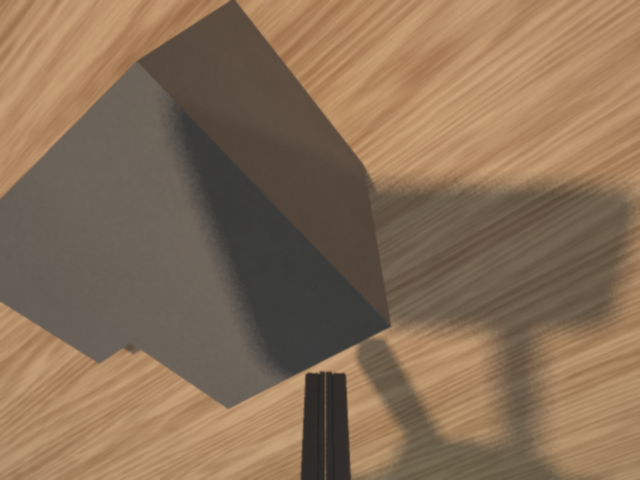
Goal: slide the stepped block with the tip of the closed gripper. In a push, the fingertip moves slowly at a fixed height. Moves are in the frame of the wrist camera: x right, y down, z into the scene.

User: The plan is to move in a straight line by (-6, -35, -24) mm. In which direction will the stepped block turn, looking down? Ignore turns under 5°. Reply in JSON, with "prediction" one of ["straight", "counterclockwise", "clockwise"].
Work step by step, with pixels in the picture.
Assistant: The push goes from (325, 386) to (295, 242).
In the picture, it goes mostly up.
The center of mass is at (185, 212). Projected to the push's height, it's at (159, 262).
The push's line passes right of the center of mass.
Pushing up, right of the center of mass, turns it counterclockwise.
Answer: {"prediction": "counterclockwise"}
